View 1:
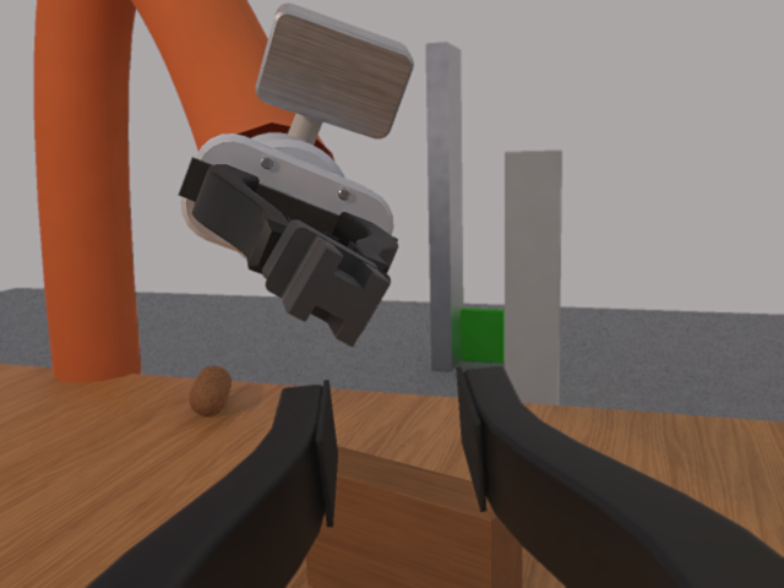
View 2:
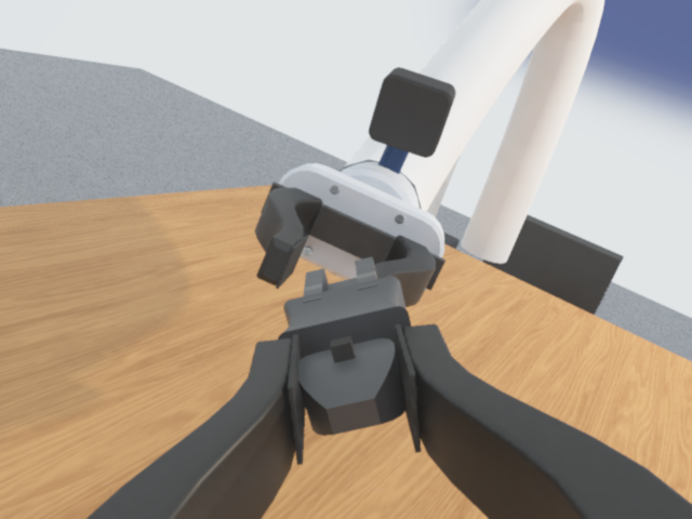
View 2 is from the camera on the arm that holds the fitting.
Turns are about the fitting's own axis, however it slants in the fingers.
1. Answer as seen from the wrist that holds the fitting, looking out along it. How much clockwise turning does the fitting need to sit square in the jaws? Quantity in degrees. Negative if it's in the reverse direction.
8
